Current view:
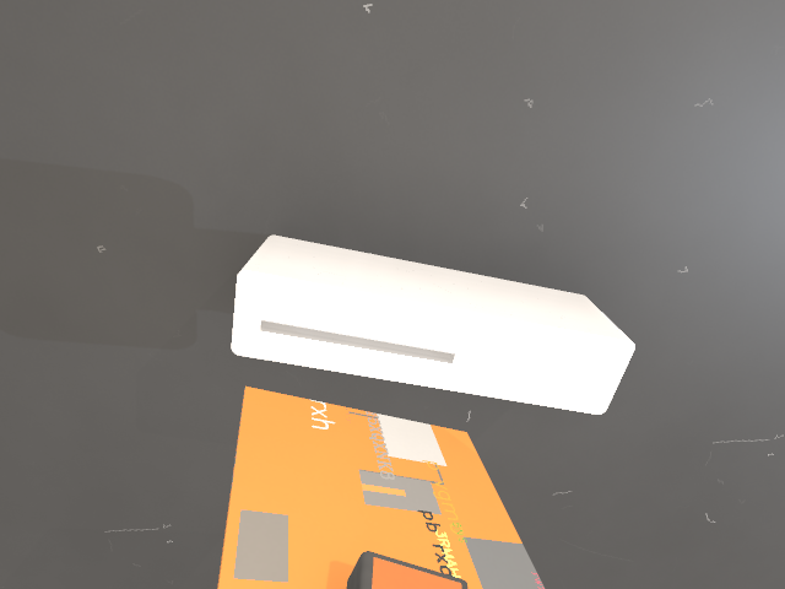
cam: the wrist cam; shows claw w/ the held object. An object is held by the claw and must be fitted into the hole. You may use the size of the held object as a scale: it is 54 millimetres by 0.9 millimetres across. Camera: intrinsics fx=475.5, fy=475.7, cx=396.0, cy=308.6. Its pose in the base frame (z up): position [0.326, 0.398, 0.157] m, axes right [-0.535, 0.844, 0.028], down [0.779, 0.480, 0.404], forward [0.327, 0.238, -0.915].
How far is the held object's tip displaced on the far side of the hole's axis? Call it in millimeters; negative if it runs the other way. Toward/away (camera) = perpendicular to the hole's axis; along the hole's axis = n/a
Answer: +0.8

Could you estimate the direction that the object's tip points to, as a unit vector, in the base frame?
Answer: [0.06, -0.17, -0.98]

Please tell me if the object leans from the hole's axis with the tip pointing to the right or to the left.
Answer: Left

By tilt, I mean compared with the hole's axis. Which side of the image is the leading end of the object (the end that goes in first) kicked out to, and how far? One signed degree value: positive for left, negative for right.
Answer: 10.2°

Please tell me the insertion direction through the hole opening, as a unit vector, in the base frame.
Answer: [0.00, 0.00, -1.00]

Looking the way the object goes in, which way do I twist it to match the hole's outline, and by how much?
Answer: Counterclockwise, 10.6°

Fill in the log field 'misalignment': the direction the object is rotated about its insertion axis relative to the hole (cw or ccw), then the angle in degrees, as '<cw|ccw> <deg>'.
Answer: cw 10.6

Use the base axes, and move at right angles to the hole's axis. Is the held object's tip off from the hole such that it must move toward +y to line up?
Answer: No

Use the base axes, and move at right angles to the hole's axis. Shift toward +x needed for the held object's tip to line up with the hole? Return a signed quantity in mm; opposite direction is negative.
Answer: +0.5

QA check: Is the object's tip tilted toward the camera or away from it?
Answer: The tip is tilted 1.6° toward the camera.

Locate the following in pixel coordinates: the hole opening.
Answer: (359, 343)

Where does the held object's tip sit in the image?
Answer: (364, 412)

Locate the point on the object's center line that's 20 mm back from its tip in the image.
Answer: (379, 477)

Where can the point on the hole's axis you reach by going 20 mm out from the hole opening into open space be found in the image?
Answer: (355, 381)

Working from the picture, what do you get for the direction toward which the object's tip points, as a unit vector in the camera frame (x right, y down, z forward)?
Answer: [-0.20, -0.44, 0.88]

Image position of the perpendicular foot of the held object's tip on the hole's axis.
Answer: (353, 408)

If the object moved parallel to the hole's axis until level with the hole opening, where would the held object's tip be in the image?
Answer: (368, 346)
